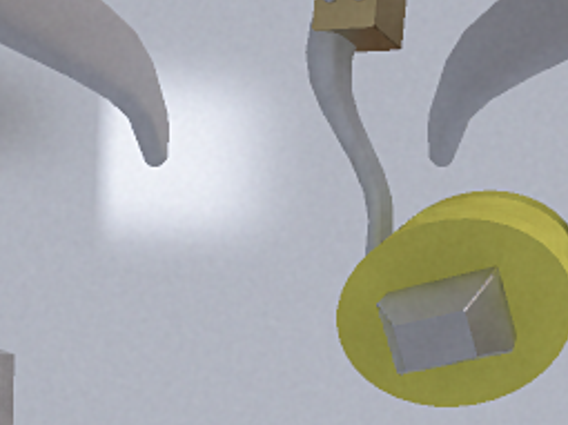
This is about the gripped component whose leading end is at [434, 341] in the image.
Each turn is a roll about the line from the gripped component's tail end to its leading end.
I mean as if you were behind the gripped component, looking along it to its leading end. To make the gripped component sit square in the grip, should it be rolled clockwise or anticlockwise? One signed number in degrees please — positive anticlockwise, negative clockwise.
16
